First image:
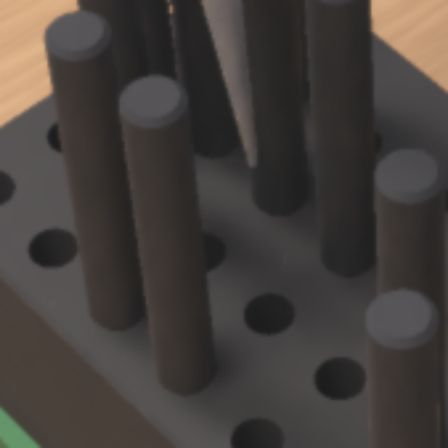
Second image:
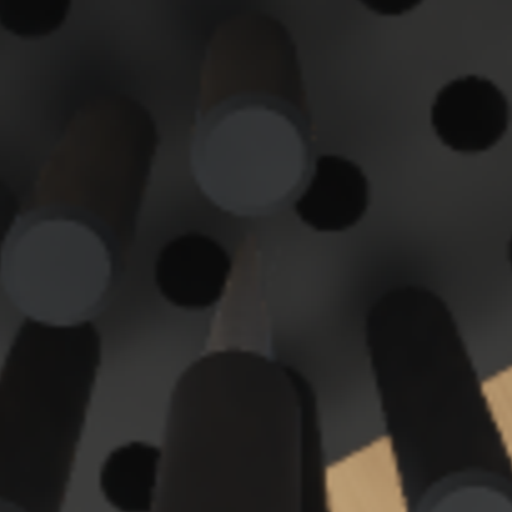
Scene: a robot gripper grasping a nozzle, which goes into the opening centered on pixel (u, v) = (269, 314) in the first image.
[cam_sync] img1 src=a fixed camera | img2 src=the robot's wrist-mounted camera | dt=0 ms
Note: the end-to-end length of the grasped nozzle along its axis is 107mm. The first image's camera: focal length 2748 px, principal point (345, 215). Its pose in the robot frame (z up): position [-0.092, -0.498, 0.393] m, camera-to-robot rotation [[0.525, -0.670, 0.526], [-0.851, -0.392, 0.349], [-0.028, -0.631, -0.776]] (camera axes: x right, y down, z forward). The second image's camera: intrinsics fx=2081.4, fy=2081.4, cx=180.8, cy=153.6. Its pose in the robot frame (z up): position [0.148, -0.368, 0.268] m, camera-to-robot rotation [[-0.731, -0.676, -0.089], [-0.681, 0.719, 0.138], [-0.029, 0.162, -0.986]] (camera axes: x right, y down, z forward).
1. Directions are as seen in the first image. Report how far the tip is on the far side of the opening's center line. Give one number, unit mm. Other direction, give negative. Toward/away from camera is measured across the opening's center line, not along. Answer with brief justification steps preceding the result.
Tip at (253, 163), opening at (269, 314)
Gap along the axis ≈ 25.7 mm
Pushed straight in, it lands at (262, 270)
Its miss has a component of 44.3 px farther from the camera
Scale that way ≈ 5.15 px/mm
Offset = 44.3 / 5.15 = 8.6 mm
Answer: 8.6
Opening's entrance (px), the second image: (330, 193)
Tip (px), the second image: (248, 239)
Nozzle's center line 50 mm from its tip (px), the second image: (232, 437)
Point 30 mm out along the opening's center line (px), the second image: (344, 254)
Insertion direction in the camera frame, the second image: [0.03, -0.16, 0.99]
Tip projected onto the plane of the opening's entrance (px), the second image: (247, 188)
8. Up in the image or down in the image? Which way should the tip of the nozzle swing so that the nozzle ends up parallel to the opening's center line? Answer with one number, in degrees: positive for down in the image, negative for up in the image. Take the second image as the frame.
4
